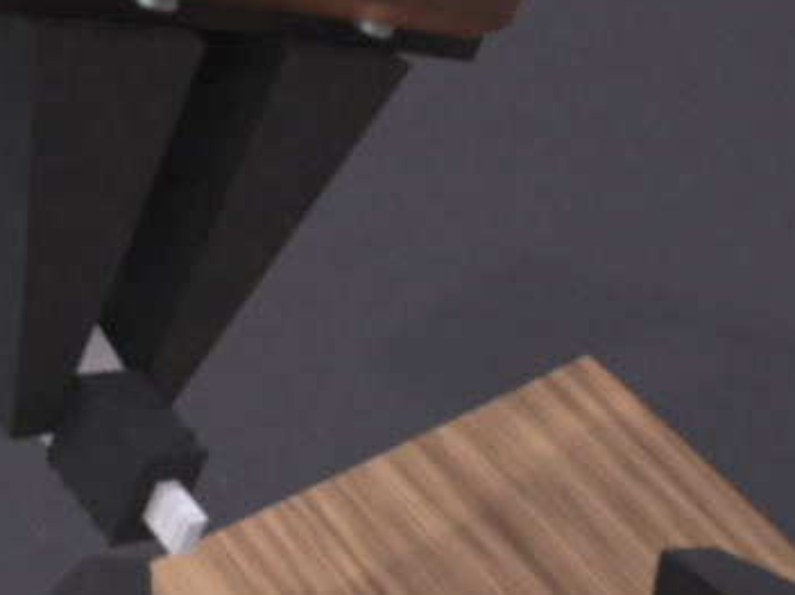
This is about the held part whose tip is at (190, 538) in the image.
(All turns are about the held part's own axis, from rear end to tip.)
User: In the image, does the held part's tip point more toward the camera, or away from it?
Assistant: Toward
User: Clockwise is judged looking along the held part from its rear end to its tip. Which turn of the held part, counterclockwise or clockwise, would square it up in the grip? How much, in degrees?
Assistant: Clockwise, 2°
